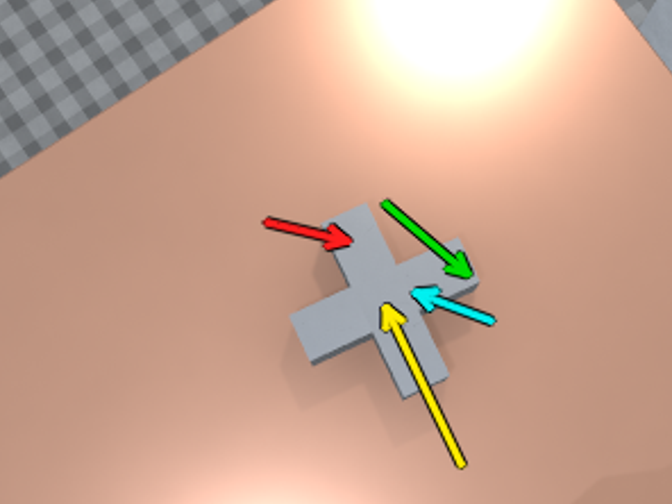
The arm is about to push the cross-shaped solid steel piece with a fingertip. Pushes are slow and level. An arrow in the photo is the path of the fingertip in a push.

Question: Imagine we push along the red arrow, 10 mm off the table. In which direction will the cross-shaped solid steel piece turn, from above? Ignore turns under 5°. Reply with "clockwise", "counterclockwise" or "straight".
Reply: clockwise
